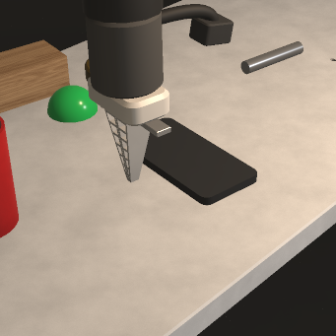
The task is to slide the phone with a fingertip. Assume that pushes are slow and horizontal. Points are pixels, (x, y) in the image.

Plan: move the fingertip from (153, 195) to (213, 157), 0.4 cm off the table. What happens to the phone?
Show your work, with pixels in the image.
In the image, it goes mostly right.
The center of mass is at (185, 158).
The push's line passes below the center of mass.
Pushing right, below the center of mass, turns it counterclockwise.
Answer: It slides, and turns counterclockwise by about 35° (seen from above).
